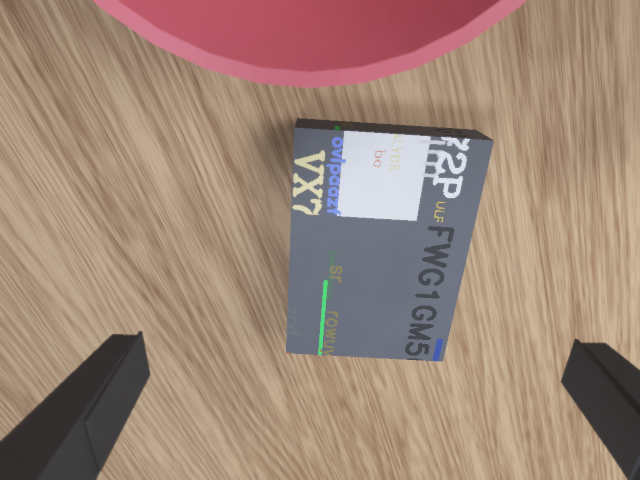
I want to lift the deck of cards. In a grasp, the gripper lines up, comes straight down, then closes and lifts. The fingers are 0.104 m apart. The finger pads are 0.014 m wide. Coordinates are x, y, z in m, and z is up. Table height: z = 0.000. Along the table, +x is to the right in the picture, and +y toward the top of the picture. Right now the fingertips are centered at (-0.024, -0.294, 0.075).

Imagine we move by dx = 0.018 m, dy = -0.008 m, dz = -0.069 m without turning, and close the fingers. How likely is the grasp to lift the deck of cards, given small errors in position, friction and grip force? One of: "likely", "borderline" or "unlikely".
likely
